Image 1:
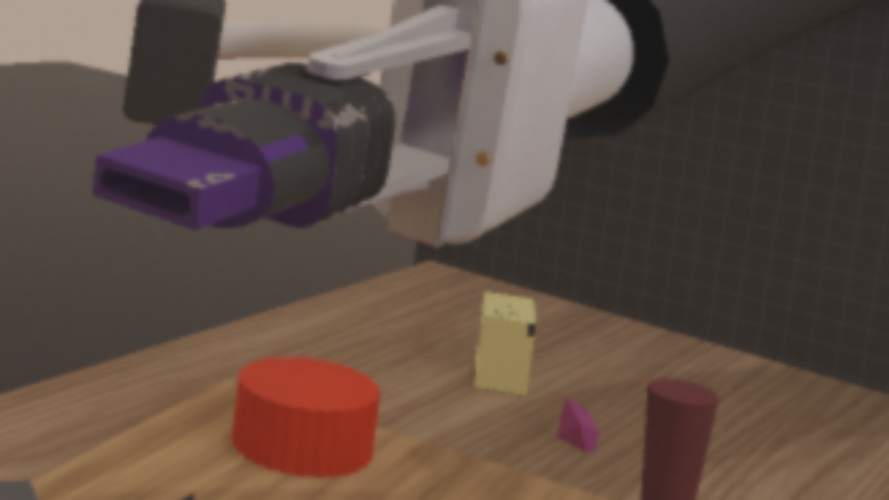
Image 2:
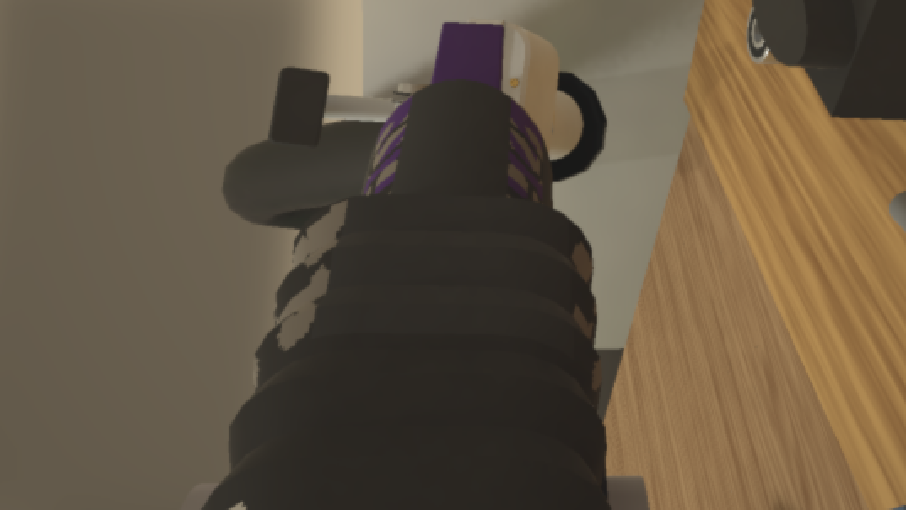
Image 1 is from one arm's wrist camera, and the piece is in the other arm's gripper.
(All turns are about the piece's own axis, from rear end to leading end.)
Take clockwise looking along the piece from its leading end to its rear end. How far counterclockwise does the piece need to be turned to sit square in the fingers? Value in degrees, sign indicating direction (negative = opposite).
-2
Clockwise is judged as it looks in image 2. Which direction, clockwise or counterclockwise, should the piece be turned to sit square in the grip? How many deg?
counterclockwise, 2 degrees
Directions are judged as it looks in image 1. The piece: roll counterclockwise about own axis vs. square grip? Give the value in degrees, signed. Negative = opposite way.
+2
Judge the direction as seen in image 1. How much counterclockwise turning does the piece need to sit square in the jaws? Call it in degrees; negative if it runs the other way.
-2
